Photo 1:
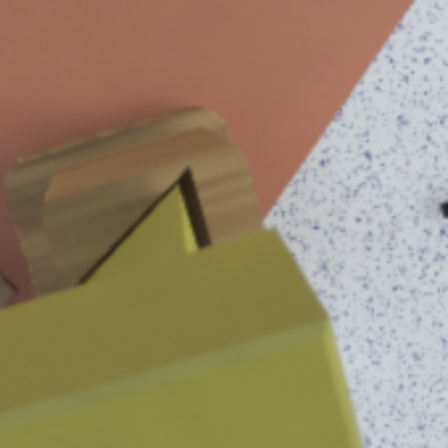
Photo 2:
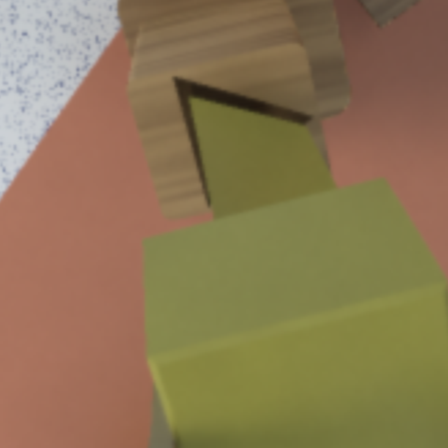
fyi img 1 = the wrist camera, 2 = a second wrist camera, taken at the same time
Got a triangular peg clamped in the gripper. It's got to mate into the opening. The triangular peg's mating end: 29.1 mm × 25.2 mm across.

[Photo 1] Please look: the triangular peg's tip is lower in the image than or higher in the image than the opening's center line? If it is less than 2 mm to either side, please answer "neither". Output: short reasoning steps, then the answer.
Tip at (159, 262), opening at (165, 261)
Gap along the axis ≈ 3.5 mm
Pushed straight in, it lands at (158, 259)
Its miss has a component of 2.7 px toward the top of the picture
Scale that way ≈ 4.69 px/mm
Offset = 2.7 / 4.69 = 0.6 mm
Answer: neither
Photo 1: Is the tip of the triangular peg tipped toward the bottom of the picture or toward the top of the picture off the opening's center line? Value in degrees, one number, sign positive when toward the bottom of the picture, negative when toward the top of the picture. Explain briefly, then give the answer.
Tip at (159, 262)
50 mm back along its center line: (159, 335)
If it were straight, that would be at (179, 328)
The difference has a component of 6.9 px toward the bottom of the picture
At about 6.18 px/mm, that's 6.9 / 6.18 = 1.1 mm
Its tail end leans asin(1.1 / 50) = 1° that way, so its tip points toward the top of the picture
Answer: -1
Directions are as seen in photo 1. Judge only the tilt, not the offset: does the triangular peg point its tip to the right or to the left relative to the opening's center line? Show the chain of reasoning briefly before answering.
Tip at (159, 262)
50 mm back along its center line: (159, 335)
If it were straight, that would be at (179, 328)
The difference has a component of 19.6 px to the left
At about 6.42 px/mm, that's 19.6 / 6.42 = 3.1 mm
Its tail end leans asin(3.1 / 50) = 4° that way, so its tip points to the right
Answer: Right
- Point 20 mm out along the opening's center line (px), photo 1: (172, 283)
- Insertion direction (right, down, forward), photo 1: [-0.06, -0.23, 0.97]
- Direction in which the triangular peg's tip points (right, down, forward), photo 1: [0.00, -0.25, 0.97]
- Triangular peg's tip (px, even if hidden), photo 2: (238, 141)
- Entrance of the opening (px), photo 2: (231, 134)
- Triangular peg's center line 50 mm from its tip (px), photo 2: (263, 222)
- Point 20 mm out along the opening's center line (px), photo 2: (234, 163)
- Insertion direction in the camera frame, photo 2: [0.08, -0.56, 0.82]
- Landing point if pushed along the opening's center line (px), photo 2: (237, 136)
